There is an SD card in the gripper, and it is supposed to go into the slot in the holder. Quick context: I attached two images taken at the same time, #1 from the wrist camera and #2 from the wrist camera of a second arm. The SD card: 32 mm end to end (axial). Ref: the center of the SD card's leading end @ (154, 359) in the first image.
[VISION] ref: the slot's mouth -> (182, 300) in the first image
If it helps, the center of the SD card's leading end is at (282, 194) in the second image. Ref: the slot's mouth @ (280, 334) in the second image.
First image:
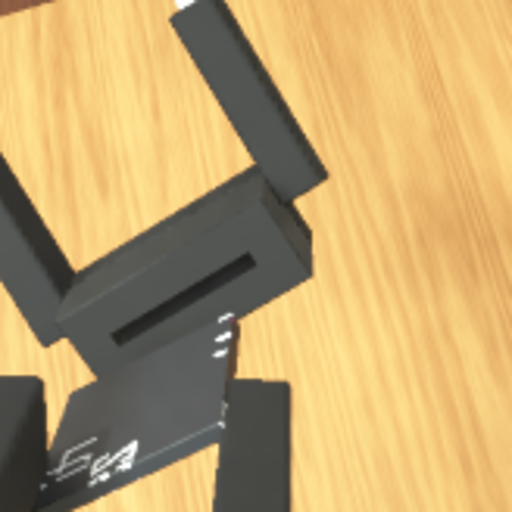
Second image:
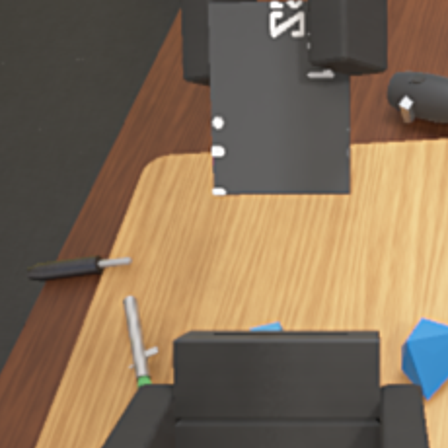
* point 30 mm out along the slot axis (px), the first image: (165, 383)
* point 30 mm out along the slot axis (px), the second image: (278, 165)
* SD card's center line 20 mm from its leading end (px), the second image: (280, 76)
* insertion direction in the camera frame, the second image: [0.00, 0.99, 0.14]
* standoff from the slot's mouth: 24.8 mm
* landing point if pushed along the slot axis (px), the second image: (284, 335)
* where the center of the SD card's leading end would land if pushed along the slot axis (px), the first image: (170, 292)
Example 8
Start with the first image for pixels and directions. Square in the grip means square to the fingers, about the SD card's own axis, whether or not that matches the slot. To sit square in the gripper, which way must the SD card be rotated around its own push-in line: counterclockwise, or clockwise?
It must be rotated clockwise, by 29 degrees.
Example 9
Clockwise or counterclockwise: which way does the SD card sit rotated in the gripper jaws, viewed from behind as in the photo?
Counterclockwise
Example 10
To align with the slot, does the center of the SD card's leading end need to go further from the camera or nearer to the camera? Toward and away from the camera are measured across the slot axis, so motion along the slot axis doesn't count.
further
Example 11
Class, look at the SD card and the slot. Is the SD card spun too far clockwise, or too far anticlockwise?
clockwise
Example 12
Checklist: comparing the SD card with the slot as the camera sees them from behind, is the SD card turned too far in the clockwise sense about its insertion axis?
Yes
